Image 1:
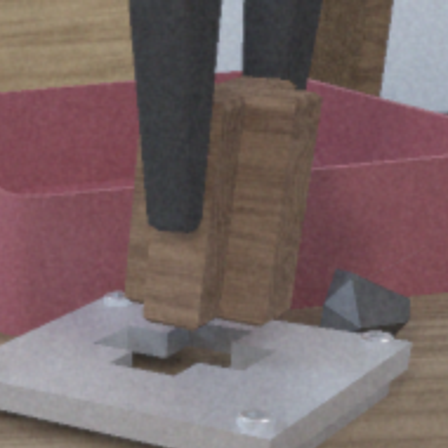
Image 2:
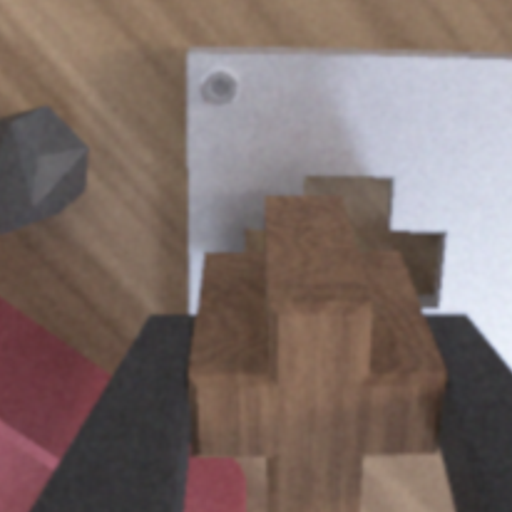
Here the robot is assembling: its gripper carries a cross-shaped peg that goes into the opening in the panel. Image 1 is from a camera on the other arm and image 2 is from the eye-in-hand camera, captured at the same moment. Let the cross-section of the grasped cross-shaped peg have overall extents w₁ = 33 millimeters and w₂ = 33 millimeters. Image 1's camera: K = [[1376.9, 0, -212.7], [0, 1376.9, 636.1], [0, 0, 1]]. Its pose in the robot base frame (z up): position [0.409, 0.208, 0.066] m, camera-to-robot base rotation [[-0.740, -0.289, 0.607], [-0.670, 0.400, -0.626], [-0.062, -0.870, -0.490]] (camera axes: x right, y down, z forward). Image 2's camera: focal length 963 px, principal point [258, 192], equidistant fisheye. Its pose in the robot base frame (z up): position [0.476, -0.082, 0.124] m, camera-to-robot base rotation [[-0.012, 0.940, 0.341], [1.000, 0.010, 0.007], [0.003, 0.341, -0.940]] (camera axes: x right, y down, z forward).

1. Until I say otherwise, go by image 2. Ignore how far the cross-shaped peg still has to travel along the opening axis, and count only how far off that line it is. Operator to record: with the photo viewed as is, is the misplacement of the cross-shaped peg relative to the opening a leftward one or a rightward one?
Leftward
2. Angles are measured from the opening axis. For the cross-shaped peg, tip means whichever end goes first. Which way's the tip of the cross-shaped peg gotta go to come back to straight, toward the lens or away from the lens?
Toward
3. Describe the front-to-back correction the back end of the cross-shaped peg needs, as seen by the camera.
Leaning away from the camera
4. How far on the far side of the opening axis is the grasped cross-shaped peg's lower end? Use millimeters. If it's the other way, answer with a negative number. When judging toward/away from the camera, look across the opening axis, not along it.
-1.9
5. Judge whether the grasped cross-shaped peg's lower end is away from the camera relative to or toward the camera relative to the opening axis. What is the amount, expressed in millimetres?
toward, 1.9 mm
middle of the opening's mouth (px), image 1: [182, 347]
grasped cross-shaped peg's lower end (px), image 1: [204, 308]
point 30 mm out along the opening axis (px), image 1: [193, 207]
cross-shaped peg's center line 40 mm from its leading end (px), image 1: [228, 117]
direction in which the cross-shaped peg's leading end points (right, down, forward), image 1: [0.04, 0.86, 0.51]
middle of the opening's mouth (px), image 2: [344, 270]
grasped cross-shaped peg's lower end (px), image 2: [301, 283]
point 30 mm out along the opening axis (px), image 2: [361, 352]
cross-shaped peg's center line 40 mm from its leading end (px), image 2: [315, 400]
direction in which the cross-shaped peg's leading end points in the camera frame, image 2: [-0.01, -0.30, 0.95]
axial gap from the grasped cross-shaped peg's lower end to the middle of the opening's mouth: 6.6 mm
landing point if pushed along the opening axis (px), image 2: [299, 268]
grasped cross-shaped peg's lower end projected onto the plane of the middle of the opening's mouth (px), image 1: [202, 337]
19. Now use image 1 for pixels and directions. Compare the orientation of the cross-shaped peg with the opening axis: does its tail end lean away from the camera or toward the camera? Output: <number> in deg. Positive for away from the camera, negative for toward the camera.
-1
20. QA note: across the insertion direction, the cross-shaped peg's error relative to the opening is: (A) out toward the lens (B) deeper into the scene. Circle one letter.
B
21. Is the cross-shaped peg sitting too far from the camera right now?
Yes
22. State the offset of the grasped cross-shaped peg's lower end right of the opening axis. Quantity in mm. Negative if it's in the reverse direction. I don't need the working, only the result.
4.0
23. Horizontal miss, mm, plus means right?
4.0 mm
